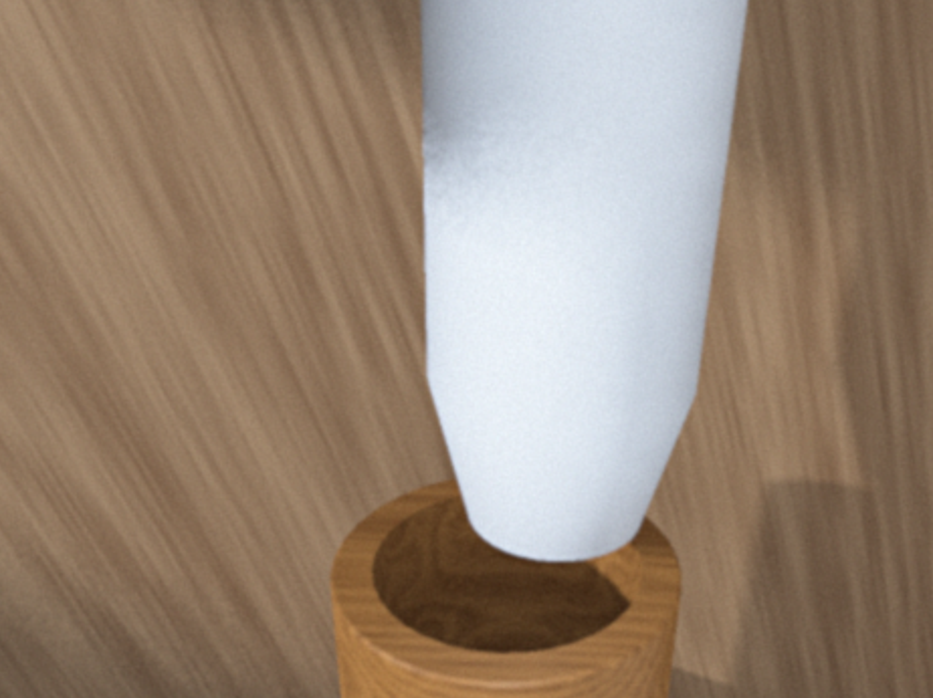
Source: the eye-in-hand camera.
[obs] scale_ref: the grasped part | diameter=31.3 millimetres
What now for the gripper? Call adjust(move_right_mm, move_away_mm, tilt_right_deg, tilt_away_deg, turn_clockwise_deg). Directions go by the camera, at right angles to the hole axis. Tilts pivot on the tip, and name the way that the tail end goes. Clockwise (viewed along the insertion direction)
adjust(-5.5, -5.1, -1, -1, 0)
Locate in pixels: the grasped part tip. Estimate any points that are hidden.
[555, 510]
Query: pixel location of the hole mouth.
[509, 562]
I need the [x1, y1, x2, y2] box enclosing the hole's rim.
[372, 490, 642, 652]
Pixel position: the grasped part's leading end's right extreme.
[640, 513]
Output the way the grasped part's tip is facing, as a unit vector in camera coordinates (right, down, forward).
[-0.07, 0.87, 0.49]
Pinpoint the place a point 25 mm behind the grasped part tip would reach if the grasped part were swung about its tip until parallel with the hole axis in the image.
[563, 327]
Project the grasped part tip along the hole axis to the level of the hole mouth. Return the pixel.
[554, 539]
